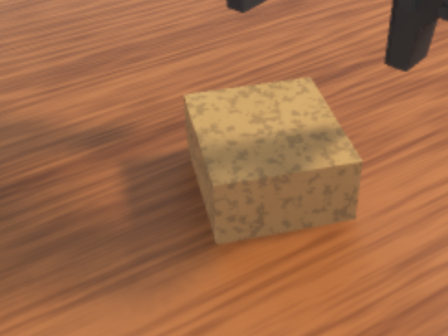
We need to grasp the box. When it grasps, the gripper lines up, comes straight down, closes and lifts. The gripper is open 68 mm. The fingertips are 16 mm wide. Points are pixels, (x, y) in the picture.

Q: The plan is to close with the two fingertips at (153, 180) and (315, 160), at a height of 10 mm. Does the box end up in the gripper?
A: No
